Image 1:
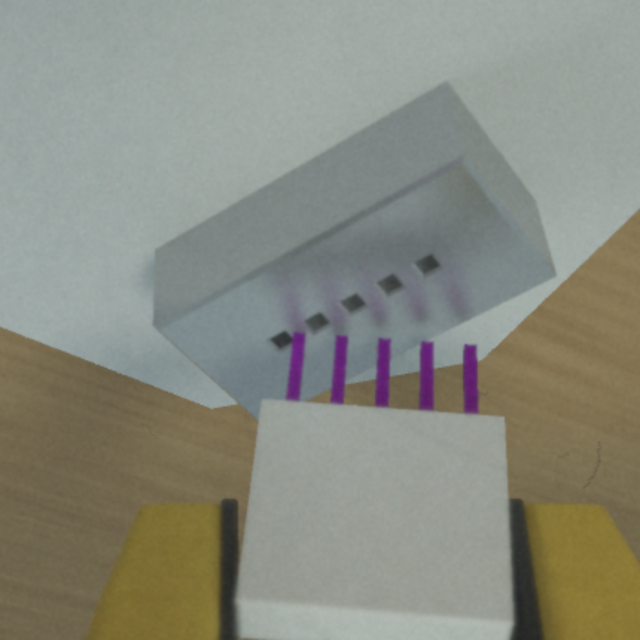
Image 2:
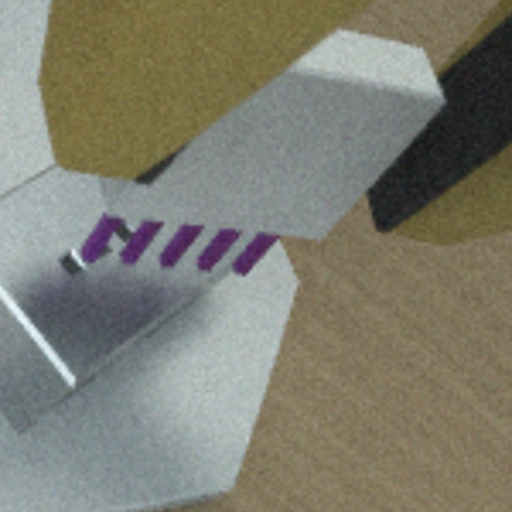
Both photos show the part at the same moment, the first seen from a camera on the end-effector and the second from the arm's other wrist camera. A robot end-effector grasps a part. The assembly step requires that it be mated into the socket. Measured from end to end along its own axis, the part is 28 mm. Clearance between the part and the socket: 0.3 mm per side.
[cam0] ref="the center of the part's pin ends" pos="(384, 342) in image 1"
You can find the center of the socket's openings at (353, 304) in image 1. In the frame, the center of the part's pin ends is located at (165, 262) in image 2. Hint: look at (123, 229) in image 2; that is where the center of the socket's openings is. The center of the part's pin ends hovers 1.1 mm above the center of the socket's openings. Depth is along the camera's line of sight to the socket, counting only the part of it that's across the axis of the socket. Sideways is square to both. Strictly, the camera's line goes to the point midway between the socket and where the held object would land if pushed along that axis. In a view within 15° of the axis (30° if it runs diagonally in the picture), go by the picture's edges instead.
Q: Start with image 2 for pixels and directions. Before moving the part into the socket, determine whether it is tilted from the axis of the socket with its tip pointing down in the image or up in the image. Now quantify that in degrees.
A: down, 5 deg
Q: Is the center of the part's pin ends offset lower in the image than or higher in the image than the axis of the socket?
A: lower
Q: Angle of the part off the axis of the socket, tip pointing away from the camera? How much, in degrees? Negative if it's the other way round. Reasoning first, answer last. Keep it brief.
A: Tip at (165, 262)
20 mm back along its center line: (274, 118)
If it were straight, that would be at (305, 124)
The difference has a component of 15.6 px towards the camera
At about 7.94 px/mm, that's 15.6 / 7.94 = 2.0 mm
Its rear end leans asin(2.0 / 20) = 6° that way, so its tip points away from the camera
So: 6
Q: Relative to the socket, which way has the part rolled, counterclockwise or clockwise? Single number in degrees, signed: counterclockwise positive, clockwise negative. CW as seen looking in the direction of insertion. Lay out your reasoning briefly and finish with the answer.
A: Across its tip, its midline runs from (81, 255) to (244, 270)
Matched to the socket, that would run from (107, 306) to (217, 222)
So it's rolled about 36° clockwise
So: -36
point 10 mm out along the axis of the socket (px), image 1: (364, 395)
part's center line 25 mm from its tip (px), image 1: (372, 598)
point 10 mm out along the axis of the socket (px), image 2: (184, 163)
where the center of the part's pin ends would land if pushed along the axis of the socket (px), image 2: (158, 269)
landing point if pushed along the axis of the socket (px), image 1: (382, 333)
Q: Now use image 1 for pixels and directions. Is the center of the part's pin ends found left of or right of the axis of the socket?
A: right
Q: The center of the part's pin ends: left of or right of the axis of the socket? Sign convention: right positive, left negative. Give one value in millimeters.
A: 2.1
